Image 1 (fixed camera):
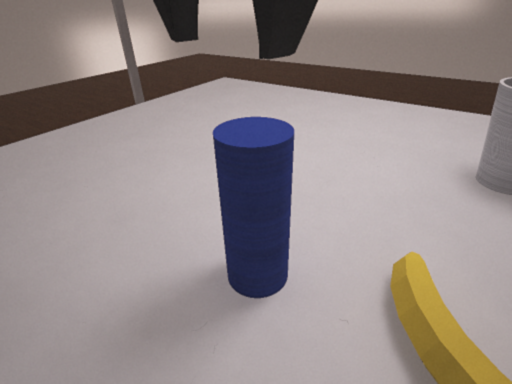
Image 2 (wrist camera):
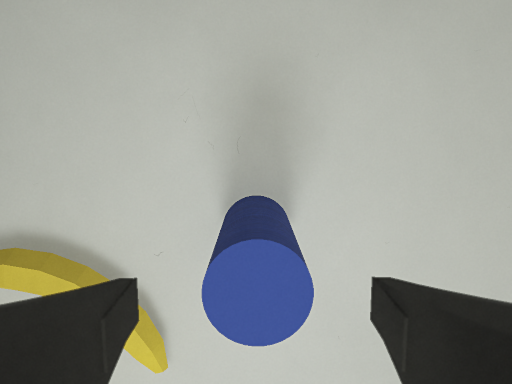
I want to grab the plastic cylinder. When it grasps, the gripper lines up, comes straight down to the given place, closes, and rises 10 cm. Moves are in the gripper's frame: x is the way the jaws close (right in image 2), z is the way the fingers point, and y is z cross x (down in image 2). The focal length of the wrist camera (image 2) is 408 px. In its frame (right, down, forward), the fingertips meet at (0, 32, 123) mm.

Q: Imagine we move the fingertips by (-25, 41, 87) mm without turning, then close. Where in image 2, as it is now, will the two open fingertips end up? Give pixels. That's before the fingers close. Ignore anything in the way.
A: (140, 306) and (273, 305)

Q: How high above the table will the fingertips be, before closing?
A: 76 mm

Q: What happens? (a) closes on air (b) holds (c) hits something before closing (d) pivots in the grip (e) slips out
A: c
